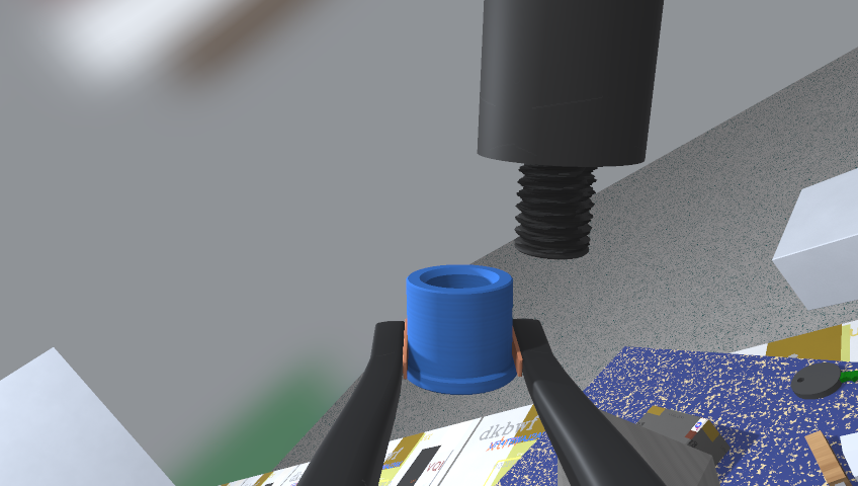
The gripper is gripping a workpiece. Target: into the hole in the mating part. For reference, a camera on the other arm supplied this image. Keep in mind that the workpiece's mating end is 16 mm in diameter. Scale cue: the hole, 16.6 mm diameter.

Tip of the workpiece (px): (551, 249)
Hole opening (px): (459, 277)
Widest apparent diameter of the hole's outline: 67 px
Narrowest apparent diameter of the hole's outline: 18 px
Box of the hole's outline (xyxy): [426, 268, 493, 286]
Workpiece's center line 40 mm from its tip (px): (567, 48)
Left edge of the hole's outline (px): (426, 276)
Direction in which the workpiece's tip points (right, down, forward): [-0.02, 0.96, 0.27]
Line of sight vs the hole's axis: 75 deg
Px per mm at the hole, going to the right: 4.1
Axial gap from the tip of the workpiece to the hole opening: 11 mm
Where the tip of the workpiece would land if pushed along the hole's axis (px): (549, 299)
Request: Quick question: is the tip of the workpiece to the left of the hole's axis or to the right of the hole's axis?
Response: Right
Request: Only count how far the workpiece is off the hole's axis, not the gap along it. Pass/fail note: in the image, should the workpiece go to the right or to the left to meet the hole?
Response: To the left
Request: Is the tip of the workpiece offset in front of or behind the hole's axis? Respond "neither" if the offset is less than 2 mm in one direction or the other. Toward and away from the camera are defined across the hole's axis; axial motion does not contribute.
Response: In front
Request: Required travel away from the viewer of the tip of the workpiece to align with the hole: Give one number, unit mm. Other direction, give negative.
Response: 16
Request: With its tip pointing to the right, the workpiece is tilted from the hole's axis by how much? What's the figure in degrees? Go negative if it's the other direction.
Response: -3
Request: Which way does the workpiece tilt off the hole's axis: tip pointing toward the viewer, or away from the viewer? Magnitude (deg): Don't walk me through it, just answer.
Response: Away, 4 deg
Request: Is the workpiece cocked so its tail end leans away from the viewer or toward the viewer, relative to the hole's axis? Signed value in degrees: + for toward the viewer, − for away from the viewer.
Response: 4
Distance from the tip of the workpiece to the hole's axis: 26 mm
